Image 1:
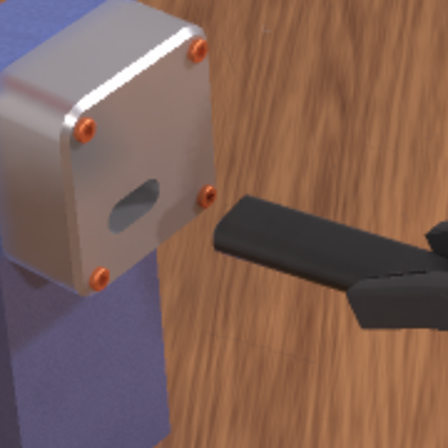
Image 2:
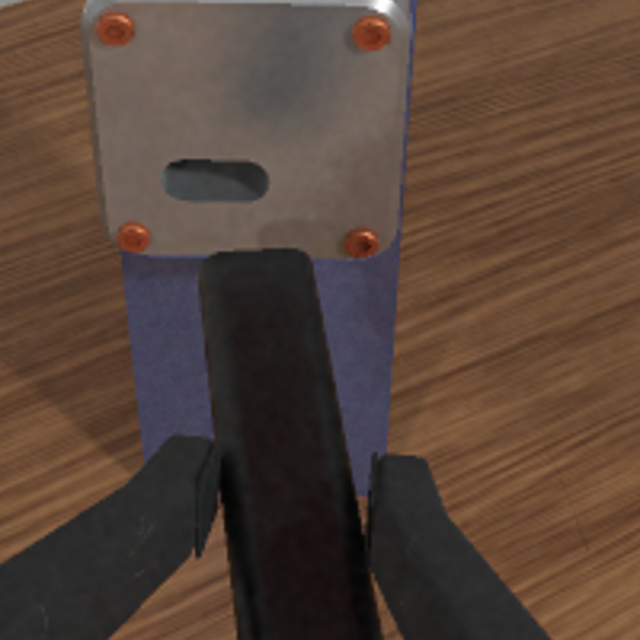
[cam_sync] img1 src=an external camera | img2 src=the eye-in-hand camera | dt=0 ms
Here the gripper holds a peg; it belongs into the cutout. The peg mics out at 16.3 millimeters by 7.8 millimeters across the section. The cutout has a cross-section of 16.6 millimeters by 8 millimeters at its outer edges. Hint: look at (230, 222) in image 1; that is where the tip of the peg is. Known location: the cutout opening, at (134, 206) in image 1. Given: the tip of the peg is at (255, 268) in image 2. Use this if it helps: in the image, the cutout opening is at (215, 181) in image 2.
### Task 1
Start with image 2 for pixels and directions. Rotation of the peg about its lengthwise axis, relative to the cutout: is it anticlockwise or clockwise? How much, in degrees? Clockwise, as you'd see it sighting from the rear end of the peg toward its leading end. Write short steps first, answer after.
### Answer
Across its leading end, its midline runs from (200, 271) to (309, 265)
Matched to the cutout, that would run from (200, 272) to (309, 264)
So it's rolled about 2° clockwise
Answer: clockwise, 2°
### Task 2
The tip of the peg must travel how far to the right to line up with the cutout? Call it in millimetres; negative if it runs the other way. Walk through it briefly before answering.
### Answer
Leading end at (255, 268), cutout at (215, 181)
Gap along the axis ≈ 20.3 mm
Pushed straight in, it lands at (264, 181)
Its miss has a component of 49.2 px to the right
Scale that way ≈ 6.65 px/mm
Offset = 49.2 / 6.65 = 7.4 mm
Answer: -7.4
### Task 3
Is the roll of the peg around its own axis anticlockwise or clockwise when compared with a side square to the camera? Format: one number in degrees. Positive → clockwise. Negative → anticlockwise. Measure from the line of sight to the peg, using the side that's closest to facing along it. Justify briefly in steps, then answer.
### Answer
Across its leading end, its midline runs from (200, 271) to (309, 265)
Square to the camera, that would run from (201, 276) to (308, 260)
So it's rolled about 7° clockwise
Answer: 7
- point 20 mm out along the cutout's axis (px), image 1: (207, 240)
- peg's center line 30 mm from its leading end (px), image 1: (358, 262)
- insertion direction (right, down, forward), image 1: [-0.78, -0.34, 0.53]
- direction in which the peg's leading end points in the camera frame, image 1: [-0.87, -0.26, 0.43]
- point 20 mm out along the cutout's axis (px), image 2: (202, 266)
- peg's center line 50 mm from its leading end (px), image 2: (296, 545)
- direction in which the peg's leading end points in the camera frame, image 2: [-0.17, -0.78, 0.61]
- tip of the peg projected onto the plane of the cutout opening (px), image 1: (156, 188)
